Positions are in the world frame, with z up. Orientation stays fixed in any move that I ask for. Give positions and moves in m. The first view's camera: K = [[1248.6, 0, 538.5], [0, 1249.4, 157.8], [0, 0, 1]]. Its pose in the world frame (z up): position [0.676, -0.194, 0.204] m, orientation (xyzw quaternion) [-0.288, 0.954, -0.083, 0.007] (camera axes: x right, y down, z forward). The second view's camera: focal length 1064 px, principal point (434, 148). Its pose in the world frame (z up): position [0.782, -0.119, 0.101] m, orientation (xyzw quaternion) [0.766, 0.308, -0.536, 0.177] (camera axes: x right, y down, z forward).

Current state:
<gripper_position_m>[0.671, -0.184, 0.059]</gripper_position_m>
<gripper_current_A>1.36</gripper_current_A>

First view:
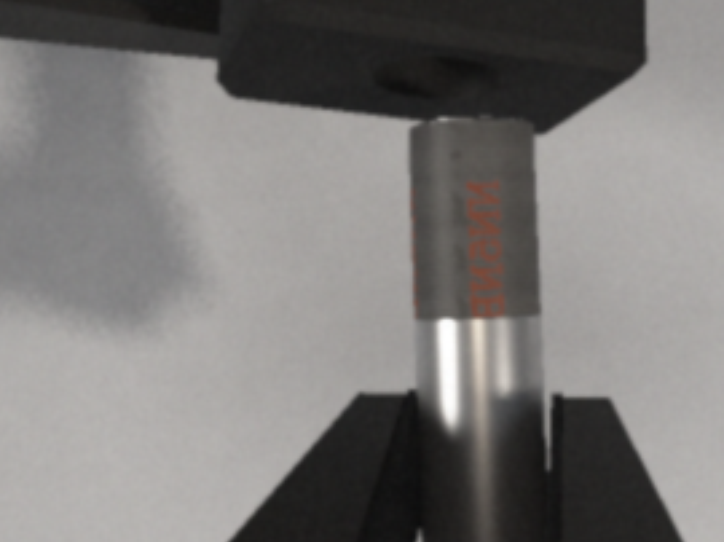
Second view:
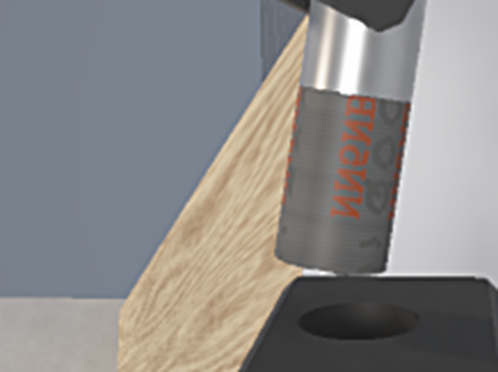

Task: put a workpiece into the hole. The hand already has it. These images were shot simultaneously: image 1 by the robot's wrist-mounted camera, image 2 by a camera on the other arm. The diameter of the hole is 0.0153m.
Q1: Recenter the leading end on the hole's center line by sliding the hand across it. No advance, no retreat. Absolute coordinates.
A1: [0.674, -0.182, 0.056]
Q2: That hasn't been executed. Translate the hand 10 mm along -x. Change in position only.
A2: [-0.010, 0.000, 0.000]
